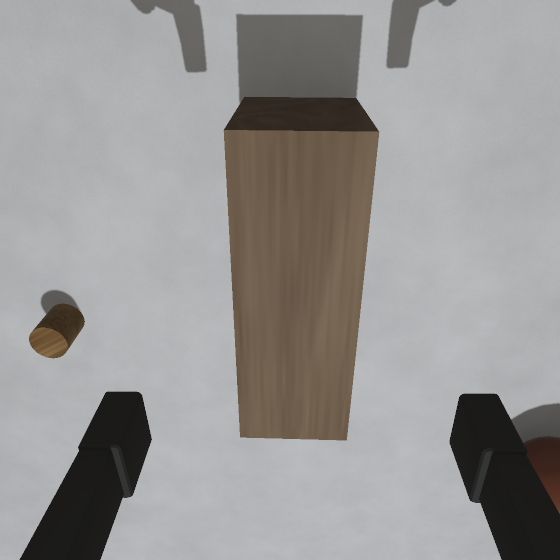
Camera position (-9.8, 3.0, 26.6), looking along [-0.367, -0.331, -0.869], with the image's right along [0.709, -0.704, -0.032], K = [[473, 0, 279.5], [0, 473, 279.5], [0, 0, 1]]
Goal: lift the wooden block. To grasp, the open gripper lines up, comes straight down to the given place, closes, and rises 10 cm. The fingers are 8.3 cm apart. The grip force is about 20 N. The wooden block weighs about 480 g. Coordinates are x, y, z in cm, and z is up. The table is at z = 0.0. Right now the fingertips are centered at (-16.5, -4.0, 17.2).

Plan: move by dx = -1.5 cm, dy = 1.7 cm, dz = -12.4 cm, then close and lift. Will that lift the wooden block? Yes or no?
No
